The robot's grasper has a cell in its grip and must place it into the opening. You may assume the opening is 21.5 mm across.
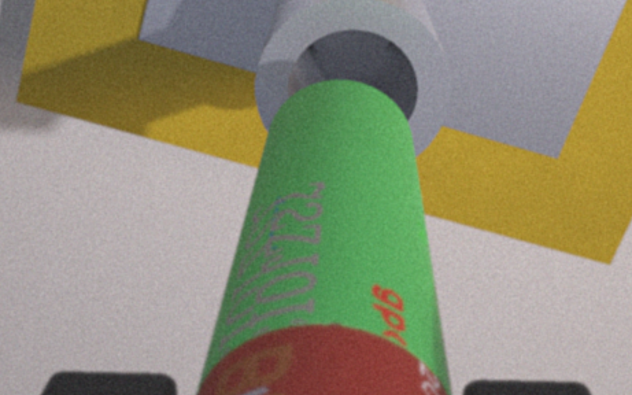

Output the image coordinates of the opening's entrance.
(352, 91)

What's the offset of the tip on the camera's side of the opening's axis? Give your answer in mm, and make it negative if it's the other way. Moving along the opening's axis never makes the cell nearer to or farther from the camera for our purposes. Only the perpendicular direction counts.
-1.7

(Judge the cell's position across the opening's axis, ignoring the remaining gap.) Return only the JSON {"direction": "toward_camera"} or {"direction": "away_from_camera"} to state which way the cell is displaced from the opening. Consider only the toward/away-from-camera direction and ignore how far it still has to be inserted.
{"direction": "away_from_camera"}

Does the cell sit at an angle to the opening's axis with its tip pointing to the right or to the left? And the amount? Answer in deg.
Right, 2 degrees

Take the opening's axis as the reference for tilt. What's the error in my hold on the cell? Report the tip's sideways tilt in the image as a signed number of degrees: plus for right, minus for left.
2°

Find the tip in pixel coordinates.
(339, 146)

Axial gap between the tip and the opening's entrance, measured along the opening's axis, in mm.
15.8 mm

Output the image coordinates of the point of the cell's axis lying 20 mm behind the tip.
(335, 229)

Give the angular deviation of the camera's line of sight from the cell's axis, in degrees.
28 degrees
